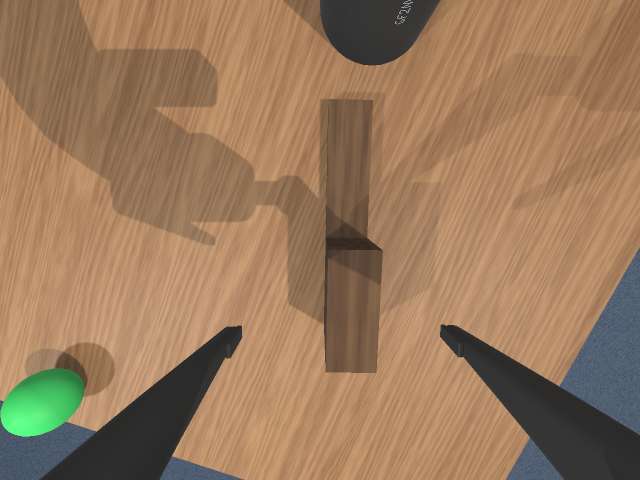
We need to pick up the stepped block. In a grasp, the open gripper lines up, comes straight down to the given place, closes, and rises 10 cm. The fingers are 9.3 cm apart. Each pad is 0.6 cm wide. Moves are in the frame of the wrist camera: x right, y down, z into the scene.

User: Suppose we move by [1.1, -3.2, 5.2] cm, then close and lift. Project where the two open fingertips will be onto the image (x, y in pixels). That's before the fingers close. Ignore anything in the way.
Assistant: [281, 256] and [420, 255]

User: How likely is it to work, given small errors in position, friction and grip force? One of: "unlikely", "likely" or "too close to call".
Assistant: likely

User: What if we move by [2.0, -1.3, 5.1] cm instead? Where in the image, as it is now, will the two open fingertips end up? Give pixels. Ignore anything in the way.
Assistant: [294, 285] and [434, 285]

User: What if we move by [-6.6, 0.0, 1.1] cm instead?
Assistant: [119, 323] and [300, 322]
